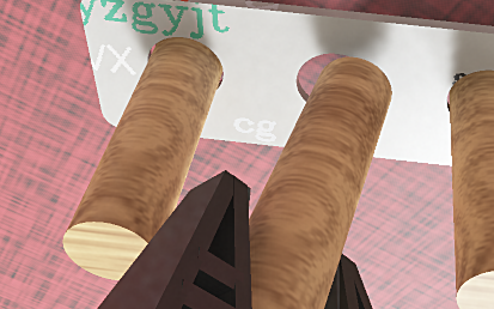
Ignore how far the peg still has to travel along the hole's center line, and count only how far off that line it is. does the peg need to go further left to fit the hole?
yes
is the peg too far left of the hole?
no
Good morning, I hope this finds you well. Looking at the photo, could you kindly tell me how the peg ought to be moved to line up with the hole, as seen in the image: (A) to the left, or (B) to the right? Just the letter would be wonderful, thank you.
A
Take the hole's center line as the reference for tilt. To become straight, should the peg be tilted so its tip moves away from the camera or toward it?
It should be tilted so its tip moves toward the camera.
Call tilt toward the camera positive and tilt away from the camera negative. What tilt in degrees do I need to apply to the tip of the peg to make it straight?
+5°
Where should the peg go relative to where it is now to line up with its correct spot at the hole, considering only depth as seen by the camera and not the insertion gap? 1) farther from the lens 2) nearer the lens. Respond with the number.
1
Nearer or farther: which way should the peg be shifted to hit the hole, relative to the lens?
Farther
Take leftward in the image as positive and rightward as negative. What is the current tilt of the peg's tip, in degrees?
-9°
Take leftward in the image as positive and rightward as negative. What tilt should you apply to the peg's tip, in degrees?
9°
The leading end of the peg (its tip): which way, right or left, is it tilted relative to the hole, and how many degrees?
Right, 9°
